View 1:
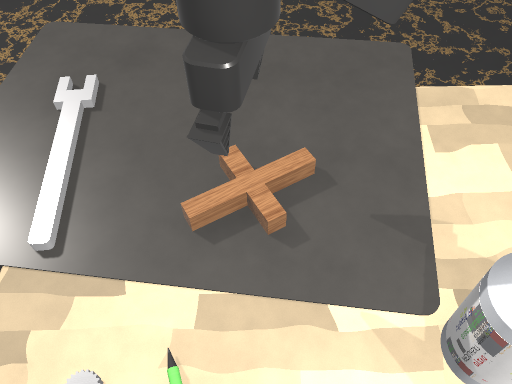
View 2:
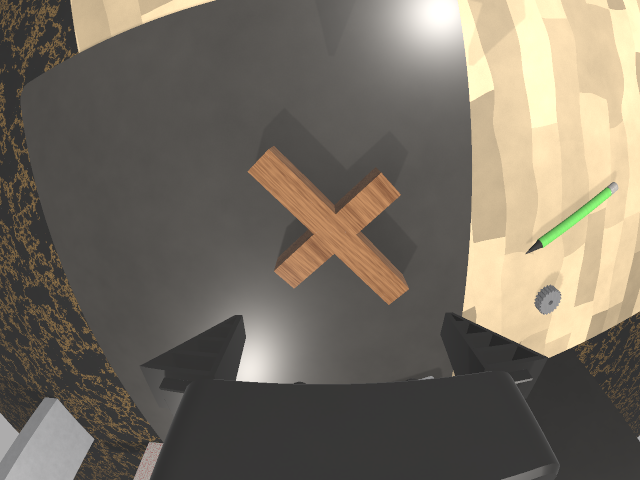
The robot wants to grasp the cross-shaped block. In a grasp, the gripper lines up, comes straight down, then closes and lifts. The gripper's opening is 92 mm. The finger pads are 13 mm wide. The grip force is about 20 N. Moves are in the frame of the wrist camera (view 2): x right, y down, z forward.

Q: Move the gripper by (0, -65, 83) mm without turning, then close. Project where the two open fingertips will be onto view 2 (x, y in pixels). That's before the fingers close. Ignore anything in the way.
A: (270, 204) and (400, 204)

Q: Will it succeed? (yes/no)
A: yes

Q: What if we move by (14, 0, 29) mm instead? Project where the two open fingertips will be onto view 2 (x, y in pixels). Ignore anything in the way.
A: (281, 313) and (447, 309)

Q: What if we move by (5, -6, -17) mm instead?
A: (245, 323) and (468, 318)
